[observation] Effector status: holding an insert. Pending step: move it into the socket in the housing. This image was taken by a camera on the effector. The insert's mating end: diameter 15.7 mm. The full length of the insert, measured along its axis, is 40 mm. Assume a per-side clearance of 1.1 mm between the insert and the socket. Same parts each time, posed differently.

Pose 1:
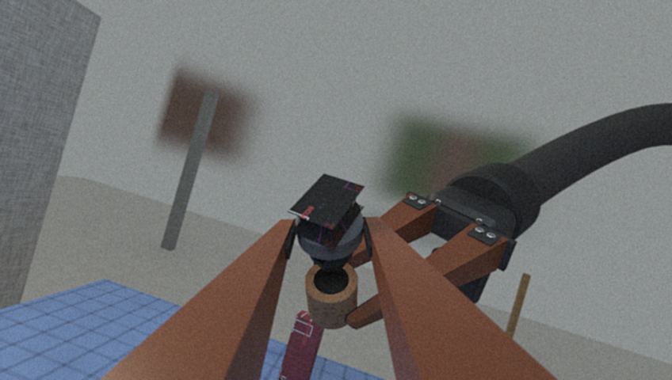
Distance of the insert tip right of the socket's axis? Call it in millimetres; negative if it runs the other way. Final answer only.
+0.8
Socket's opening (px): (331, 279)
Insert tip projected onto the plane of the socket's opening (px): (332, 273)

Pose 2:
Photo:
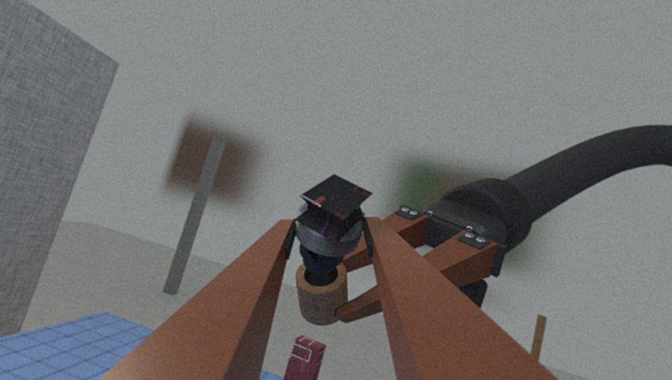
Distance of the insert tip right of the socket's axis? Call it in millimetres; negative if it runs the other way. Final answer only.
-0.8
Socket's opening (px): (321, 273)
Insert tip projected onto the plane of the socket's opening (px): (320, 283)

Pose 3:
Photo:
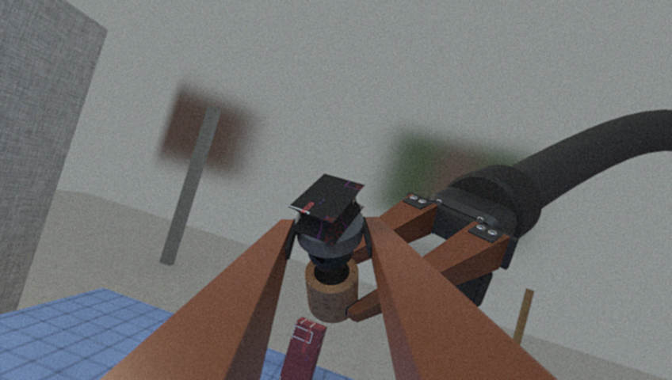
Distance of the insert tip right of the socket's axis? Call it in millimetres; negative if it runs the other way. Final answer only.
0.0
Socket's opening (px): (331, 270)
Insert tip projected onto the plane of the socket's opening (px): (331, 270)
